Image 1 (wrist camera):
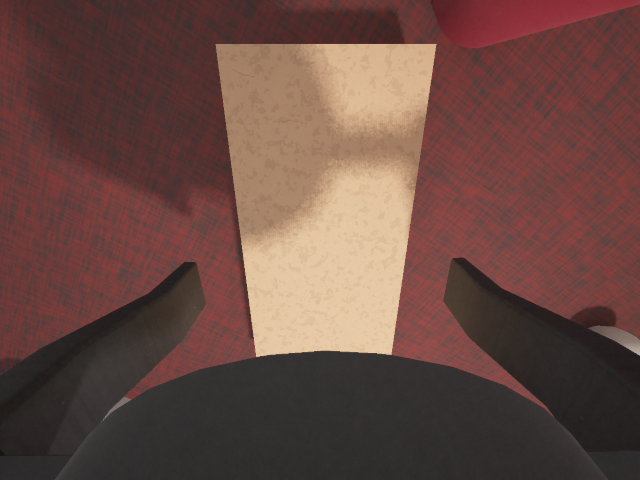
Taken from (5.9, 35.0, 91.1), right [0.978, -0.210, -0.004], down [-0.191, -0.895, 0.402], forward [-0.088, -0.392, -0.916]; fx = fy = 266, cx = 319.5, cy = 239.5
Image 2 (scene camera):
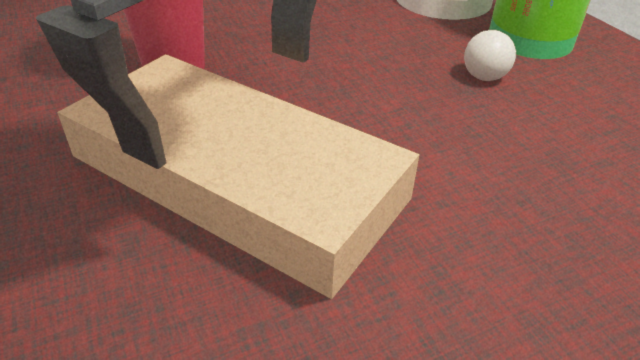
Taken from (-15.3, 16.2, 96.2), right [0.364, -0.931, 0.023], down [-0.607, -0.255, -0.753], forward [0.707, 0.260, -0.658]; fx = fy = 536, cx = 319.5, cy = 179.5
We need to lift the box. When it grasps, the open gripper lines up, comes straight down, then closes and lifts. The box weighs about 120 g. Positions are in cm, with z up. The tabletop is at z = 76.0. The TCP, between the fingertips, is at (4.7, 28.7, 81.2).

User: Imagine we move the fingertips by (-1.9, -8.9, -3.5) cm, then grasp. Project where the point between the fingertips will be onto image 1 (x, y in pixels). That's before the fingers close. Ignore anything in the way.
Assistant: (322, 366)

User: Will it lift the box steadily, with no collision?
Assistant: Yes.
